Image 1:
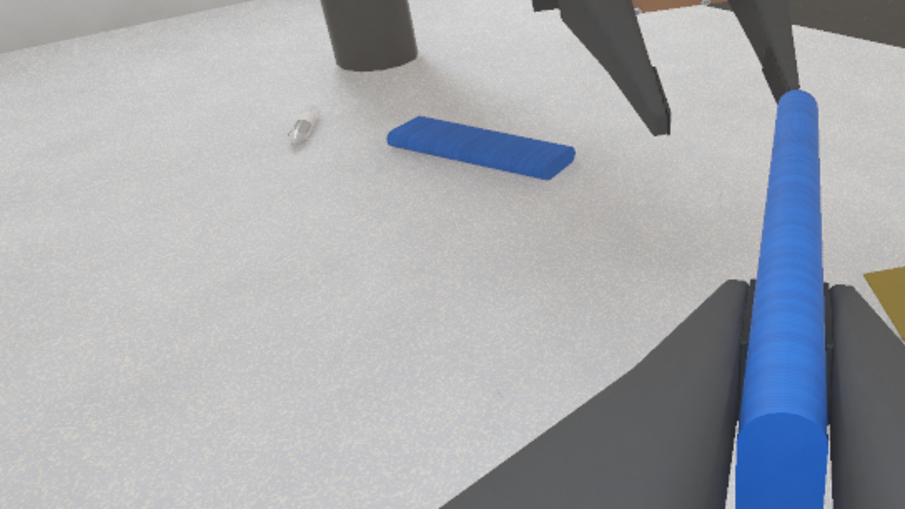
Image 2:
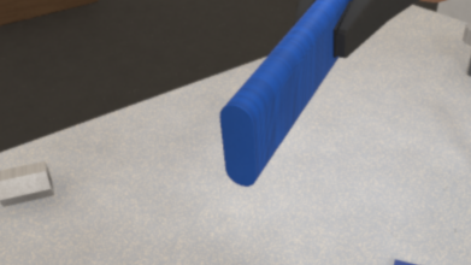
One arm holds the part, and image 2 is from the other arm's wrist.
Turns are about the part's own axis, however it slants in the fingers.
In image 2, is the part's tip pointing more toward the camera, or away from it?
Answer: Toward
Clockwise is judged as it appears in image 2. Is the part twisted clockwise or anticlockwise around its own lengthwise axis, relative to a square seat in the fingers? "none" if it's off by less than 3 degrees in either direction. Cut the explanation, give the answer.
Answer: none
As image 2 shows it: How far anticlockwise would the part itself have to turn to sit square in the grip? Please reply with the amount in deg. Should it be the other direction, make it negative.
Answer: 0
